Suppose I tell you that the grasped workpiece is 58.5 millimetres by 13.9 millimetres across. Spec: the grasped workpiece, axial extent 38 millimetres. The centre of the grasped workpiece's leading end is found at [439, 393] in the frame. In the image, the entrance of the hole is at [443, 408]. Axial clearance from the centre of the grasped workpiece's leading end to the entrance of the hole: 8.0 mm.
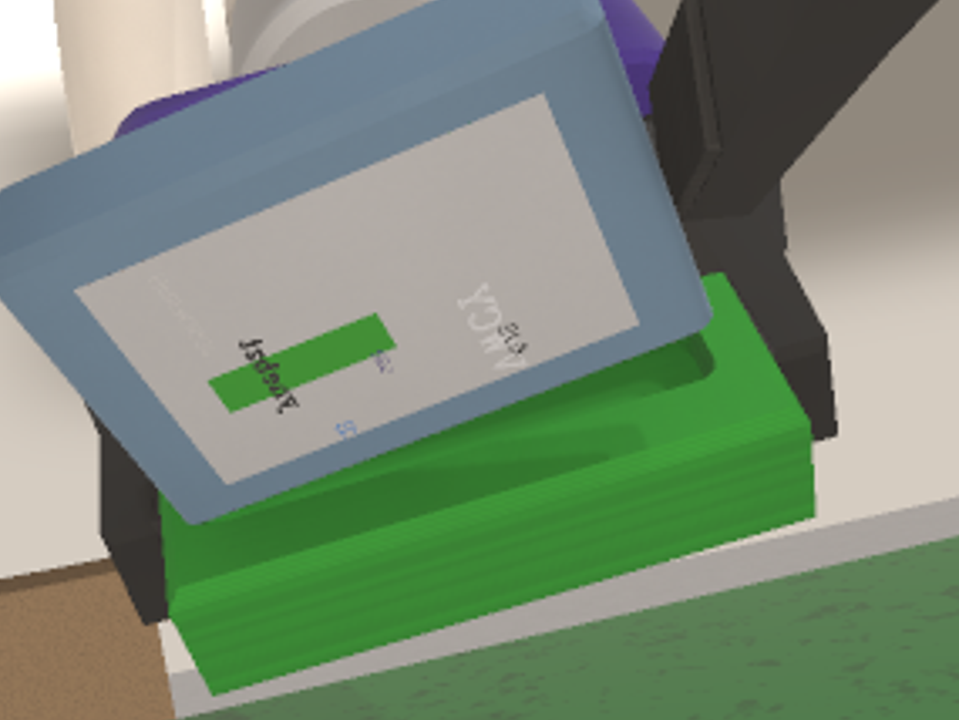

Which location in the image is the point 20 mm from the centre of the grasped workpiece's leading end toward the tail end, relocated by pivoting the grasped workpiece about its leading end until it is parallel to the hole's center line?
[394, 238]
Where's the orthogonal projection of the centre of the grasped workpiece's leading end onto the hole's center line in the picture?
[428, 354]
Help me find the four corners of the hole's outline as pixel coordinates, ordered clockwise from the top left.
[180, 440], [679, 293], [722, 374], [189, 531]
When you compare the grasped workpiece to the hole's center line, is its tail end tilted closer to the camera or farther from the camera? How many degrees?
1° closer
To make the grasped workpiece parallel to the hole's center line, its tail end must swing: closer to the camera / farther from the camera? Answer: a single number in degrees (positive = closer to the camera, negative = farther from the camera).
-1
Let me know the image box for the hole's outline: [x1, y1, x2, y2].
[180, 293, 722, 531]
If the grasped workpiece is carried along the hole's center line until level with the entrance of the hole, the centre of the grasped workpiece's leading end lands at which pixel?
[454, 447]
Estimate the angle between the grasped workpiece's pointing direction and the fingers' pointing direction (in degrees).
39
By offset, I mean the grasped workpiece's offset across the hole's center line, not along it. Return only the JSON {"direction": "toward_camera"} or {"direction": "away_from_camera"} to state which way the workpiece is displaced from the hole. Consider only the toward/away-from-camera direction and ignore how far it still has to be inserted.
{"direction": "toward_camera"}
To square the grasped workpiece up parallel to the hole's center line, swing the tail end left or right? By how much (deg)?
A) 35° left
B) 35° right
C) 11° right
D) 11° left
C
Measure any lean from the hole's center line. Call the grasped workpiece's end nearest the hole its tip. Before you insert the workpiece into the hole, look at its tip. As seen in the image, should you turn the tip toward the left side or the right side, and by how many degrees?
The left side, 11 degrees
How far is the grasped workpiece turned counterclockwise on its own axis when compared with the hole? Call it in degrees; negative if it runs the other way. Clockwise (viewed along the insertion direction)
-5
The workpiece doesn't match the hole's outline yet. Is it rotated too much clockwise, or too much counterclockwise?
It's rotated too much clockwise.
